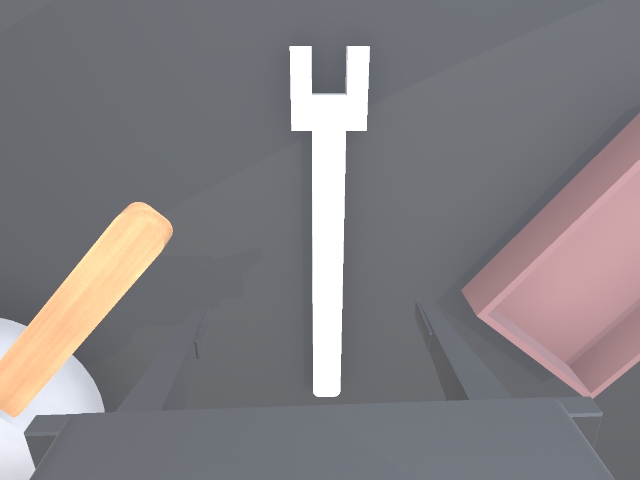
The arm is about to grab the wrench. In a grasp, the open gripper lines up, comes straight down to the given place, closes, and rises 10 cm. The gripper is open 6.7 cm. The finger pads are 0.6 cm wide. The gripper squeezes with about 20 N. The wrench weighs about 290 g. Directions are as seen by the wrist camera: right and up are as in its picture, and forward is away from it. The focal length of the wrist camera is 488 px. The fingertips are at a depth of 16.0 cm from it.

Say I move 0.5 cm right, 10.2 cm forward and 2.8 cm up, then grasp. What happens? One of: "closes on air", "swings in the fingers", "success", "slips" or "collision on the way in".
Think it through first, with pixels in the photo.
Open fingertips: (263, 233) and (388, 229)
Their height above the table: 0.6 cm
Way in: clear.
The fingers overlap it by 0.4 cm from their tips.
Width at the pads: 1.6 cm
Once gripped, the pads press on it head-on.
Weight: about 290 g
Center of mass: (327, 227), 0.2 cm horizontally from the middle of where it's gripped
The pads can hold that.
Answer: success
